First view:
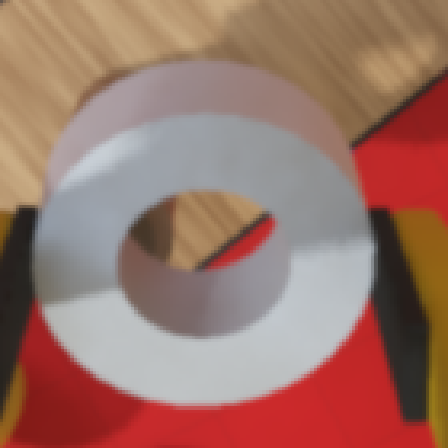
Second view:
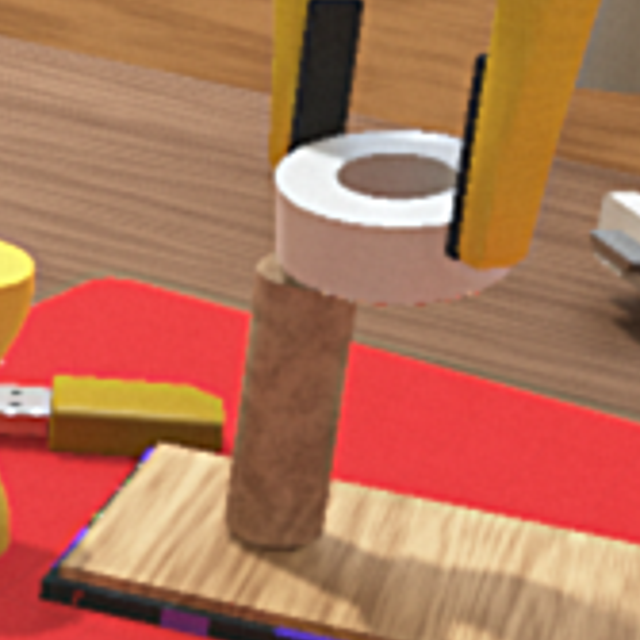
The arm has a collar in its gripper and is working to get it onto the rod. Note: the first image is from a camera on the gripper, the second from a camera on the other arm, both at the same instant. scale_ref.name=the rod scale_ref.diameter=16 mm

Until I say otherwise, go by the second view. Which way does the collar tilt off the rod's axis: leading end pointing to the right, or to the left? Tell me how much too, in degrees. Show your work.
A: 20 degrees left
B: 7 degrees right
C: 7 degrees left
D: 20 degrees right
Leading end at (395, 252)
10 mm back along its center line: (396, 190)
If it were straight, that would be at (405, 188)
The difference has a component of 8.3 px to the left
At about 6.78 px/mm, that's 8.3 / 6.78 = 1.2 mm
Its back end leans asin(1.2 / 10) = 7° that way, so its leading end points to the right
=> B
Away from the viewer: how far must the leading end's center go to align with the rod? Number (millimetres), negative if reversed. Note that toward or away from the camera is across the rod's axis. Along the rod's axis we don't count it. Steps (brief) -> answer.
The second view: leading end at (395, 252), rod at (310, 260)
The first view: leading end at (201, 201), rod at (104, 243)
Let g be the gap along the axis, d the offset away from the second view's camera, and s the offset to the right in the second view
s ≈ 12.5 mm
In the second view it looks 3.0 mm out along the axis: 0.95 g + 0.3 d - 0.01 s = 3.0
In the first view it looks 9.8 mm across the axis (right is positive): -0.86 d + 0.51 s = 9.8
Solving: g = 4.5 mm, d = -4.0 mm
=> 4.0
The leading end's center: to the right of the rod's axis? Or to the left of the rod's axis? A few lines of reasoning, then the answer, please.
Leading end at (395, 252), rod at (310, 260)
Gap along the axis ≈ 4.5 mm
Pushed straight on, it lands at (391, 280)
Its miss has a component of 82.8 px to the right
Scale that way ≈ 6.62 px/mm
Offset = 82.8 / 6.62 = 12.5 mm
=> right
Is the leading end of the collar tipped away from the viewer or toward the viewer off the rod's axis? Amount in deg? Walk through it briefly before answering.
If it were straight, the collar would be seen about 73° from end-on
It's seen about 65° from end-on
Its back end leans 73 - 65 = 8° toward the viewer, so its leading end points away from the viewer
=> 8 degrees away
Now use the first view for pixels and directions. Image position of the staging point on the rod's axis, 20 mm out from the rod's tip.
(90, 321)
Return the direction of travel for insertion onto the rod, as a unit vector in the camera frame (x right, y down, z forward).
[-0.01, -0.16, 0.99]
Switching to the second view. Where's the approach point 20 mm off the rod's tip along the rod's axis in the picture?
(328, 133)
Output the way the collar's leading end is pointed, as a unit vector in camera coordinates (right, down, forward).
[-0.01, 0.92, 0.40]
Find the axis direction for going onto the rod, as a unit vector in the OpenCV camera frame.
[-0.14, 0.95, 0.26]
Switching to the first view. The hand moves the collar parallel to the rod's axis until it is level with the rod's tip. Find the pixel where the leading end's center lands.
(201, 186)
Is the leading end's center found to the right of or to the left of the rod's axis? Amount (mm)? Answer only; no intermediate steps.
10.5 mm right
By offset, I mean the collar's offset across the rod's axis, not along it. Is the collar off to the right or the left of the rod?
It's off to the right.
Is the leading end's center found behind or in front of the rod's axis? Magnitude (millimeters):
7.9 mm in front
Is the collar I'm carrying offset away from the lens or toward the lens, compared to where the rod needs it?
It's offset toward the lens.
